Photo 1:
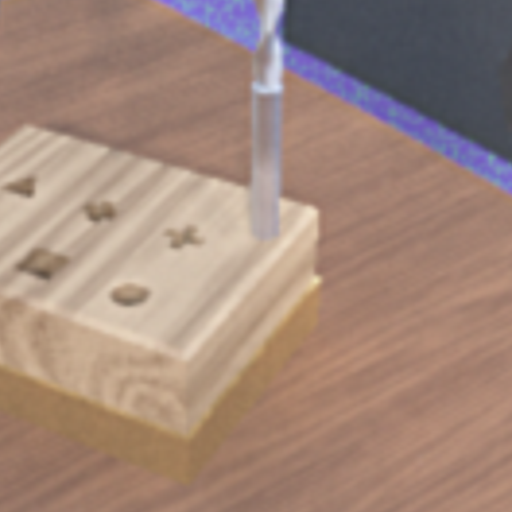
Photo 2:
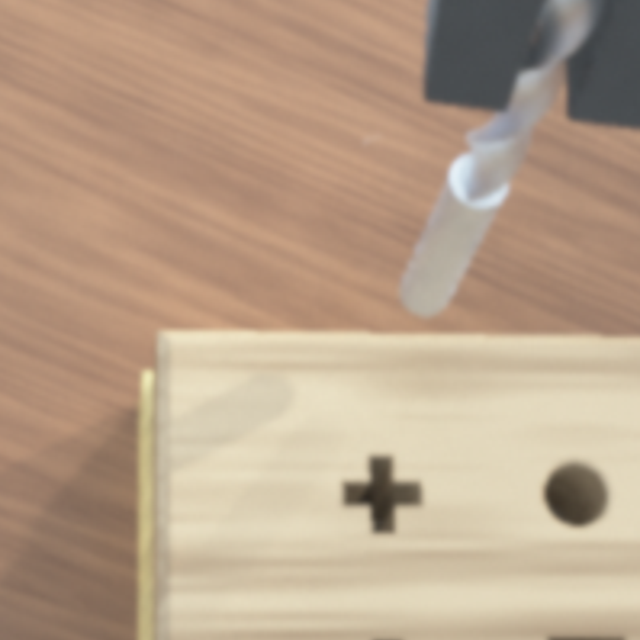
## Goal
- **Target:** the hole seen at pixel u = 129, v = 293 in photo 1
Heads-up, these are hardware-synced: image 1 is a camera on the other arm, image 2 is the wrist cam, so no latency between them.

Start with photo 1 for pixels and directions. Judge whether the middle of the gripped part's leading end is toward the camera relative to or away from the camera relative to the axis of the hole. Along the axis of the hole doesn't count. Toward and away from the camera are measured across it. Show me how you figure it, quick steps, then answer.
Photo 1: leading end at [264, 234], hole at [129, 293]
Photo 2: leading end at [423, 293], hole at [576, 494]
Let g be the gap along the axis, d the offset away from photo 1's camera, and s the offset to the right in photo 1
s ≈ 29.8 mm
In photo 1 it looks 11.8 mm out along the axis: 0.8 g + 0.59 d - 0.04 s = 11.8
In photo 2 it looks 5.2 mm out along the axis: 0.35 g - 0.9 d + 0.26 s = 5.2
Solving: g = 11.0 mm, d = 7.1 mm
Answer: away
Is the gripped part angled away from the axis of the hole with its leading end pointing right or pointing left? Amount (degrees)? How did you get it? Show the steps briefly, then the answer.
Leading end at [264, 234]
50 mm back along its center line: [267, 26]
If it were straight, that would be at [272, 27]
The difference has a component of 4.7 px left
At about 4.99 px/mm, that's 4.7 / 4.99 = 0.9 mm
Its upper end leans asin(0.9 / 50) = 1° that way, so its leading end points right
Answer: right, 1°
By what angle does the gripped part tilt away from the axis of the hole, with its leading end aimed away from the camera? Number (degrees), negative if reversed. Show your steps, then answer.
If it were straight, the gripped part would be seen about 56° from end-on
It's seen about 57° from end-on
Its upper end leans 57 - 56 = 1° away from the camera, so its leading end points toward the camera
Answer: -1
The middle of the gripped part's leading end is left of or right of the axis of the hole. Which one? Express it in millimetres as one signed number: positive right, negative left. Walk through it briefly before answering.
Leading end at [264, 234], hole at [129, 293]
Gap along the axis ≈ 10.9 mm
Pushed straight in, it lands at [263, 275]
Its miss has a component of 134.1 px right
Scale that way ≈ 4.51 px/mm
Offset = 134.1 / 4.51 = 29.7 mm
Answer: 29.7
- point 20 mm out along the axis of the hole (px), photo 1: [126, 216]
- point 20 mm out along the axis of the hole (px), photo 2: [617, 451]
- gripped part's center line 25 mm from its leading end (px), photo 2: [460, 219]
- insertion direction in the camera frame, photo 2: [-0.12, 0.30, 0.95]
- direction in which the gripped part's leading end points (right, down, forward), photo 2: [-0.12, 0.28, 0.95]
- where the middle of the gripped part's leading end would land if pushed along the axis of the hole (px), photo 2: [409, 323]
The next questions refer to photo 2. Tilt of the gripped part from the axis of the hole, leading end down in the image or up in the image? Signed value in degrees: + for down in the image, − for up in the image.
-1
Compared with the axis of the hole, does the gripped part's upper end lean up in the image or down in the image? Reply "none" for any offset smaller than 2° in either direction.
none
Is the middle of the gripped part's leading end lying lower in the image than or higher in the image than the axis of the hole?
higher
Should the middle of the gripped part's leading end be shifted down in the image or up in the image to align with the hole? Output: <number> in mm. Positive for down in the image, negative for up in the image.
22.2
